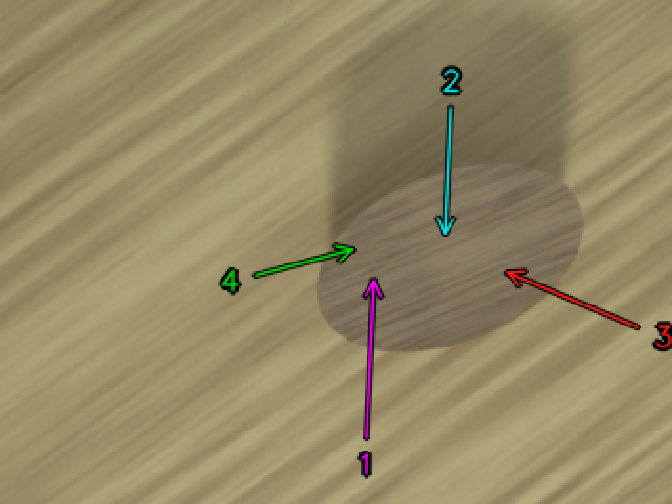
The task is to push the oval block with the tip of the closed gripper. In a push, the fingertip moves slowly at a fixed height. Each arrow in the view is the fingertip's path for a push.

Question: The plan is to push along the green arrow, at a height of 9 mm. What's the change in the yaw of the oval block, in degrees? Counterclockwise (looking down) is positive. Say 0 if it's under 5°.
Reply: 0
